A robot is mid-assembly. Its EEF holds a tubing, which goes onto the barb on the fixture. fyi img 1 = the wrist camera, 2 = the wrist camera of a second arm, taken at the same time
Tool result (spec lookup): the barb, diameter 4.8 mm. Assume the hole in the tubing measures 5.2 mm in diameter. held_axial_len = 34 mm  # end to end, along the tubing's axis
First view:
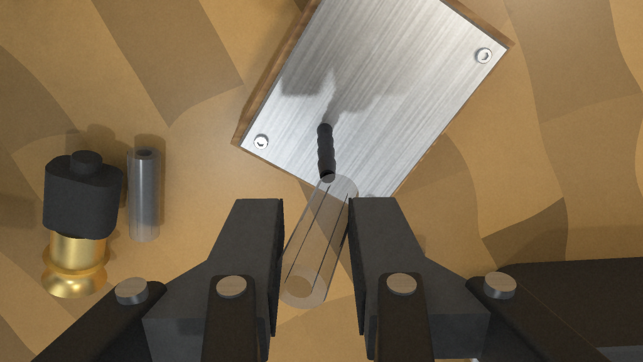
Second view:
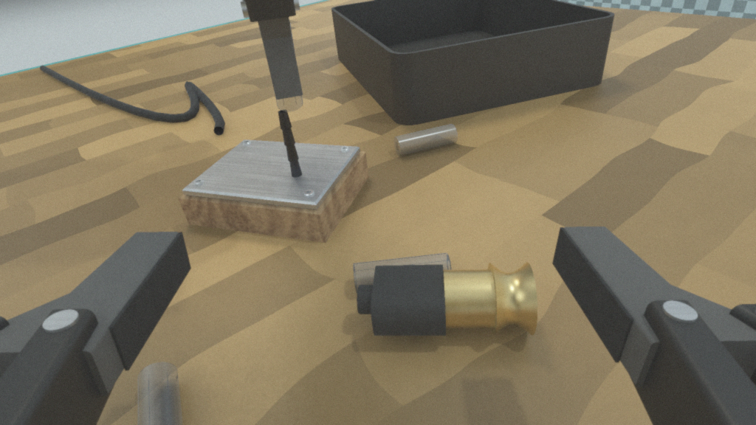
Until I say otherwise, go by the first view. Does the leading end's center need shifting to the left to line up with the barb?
yes
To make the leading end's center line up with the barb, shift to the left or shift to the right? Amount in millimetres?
left, 2 mm
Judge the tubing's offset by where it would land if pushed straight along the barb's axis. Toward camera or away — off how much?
4 mm away from the camera.
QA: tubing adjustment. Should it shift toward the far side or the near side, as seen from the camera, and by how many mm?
Near side, 4 mm
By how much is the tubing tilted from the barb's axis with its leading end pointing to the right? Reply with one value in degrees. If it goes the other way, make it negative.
15
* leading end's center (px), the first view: (337, 192)
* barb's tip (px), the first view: (327, 176)
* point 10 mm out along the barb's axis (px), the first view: (328, 197)
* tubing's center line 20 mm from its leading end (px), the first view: (317, 241)
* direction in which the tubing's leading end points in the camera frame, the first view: [0.24, -0.48, 0.85]
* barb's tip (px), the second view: (282, 111)
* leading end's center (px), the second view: (290, 104)
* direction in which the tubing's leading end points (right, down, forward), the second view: [0.01, 0.66, 0.75]
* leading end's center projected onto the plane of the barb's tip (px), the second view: (290, 107)
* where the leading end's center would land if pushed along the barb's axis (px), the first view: (337, 189)
